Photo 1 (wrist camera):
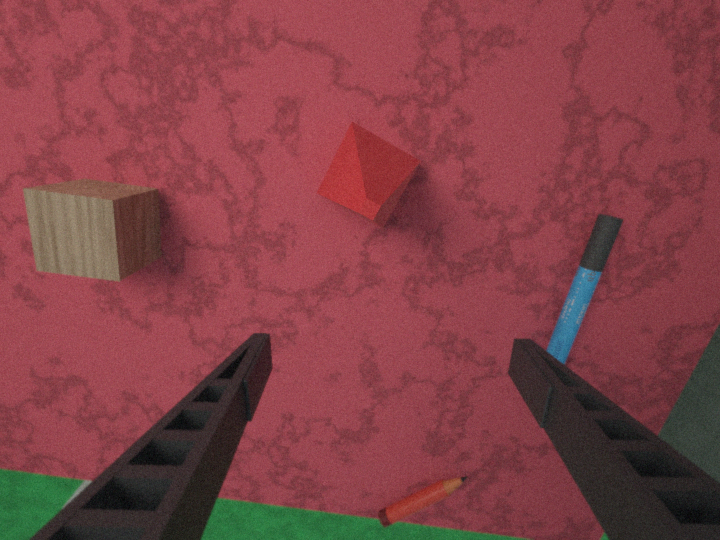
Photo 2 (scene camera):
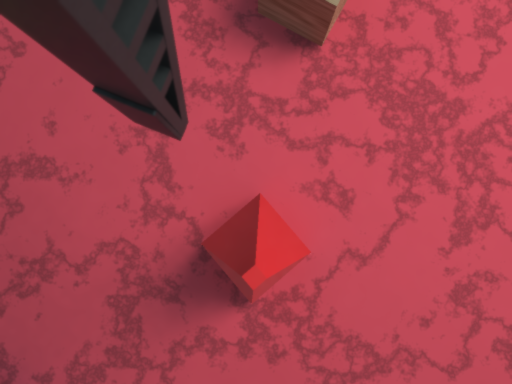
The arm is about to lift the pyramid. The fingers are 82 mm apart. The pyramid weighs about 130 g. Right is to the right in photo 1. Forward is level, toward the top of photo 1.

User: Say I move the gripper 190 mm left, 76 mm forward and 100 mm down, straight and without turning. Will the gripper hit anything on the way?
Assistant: No

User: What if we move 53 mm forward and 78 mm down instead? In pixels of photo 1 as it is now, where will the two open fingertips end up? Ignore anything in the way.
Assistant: (300, 172) and (467, 175)

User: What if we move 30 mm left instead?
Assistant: (185, 350) and (422, 355)

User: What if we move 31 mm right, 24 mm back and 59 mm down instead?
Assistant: (361, 329) and (522, 332)

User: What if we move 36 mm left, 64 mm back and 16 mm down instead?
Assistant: (211, 456) and (396, 460)
